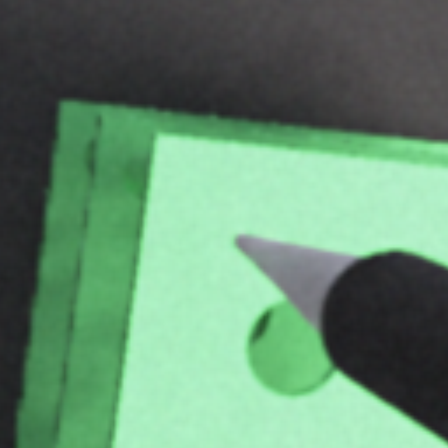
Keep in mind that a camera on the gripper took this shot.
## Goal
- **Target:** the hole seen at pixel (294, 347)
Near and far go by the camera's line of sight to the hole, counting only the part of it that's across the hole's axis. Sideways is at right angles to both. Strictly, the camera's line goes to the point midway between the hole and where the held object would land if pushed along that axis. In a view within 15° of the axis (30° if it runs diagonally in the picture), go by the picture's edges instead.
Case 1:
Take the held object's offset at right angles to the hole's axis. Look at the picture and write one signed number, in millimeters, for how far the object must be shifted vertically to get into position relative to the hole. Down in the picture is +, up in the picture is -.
+6 mm
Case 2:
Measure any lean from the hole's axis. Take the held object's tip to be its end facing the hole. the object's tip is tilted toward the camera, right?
no
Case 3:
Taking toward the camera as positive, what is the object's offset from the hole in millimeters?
12 mm
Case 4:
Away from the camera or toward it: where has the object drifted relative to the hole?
Toward it
